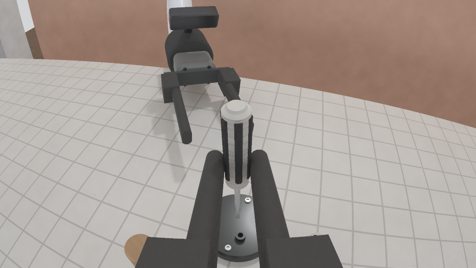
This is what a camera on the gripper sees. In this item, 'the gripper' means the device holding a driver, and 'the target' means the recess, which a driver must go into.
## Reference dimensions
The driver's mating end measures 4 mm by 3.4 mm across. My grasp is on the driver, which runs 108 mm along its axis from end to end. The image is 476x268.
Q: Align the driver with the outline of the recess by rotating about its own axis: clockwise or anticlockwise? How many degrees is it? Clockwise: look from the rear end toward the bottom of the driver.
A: Can't tell exactly from this view: somewhere between 34° clockwise and 25° anticlockwise. A closer look or another angle would help.
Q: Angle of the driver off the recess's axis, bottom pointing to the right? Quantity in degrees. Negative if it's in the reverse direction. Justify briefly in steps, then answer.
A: Bottom at [237, 217]
50 mm back along its center line: [237, 179]
If it were straight, that would be at [239, 176]
The difference has a component of 2.1 px to the left
At about 1.58 px/mm, that's 2.1 / 1.58 = 1.3 mm
Its rear end leans asin(1.3 / 50) = 1° that way, so its bottom points to the right
So: 1
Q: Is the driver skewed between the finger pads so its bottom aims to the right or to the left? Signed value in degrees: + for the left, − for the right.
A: 0
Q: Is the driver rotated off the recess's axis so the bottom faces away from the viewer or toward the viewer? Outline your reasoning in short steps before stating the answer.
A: If it were straight, the driver would be seen about 31° from end-on
It's seen about 28° from end-on
Its rear end leans 31 - 28 = 3° toward the viewer, so its bottom points away from the viewer
So: away
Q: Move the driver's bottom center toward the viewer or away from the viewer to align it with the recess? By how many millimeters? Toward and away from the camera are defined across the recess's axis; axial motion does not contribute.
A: 1.0 mm toward
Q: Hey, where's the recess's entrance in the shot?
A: [240, 234]
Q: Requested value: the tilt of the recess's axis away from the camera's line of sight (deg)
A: 27
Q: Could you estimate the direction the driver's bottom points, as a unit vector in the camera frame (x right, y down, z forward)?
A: [0.01, 0.72, 0.69]
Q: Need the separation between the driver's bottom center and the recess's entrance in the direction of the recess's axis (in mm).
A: 29.2
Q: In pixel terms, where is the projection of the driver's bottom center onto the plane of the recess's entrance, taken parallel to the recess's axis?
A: [236, 233]
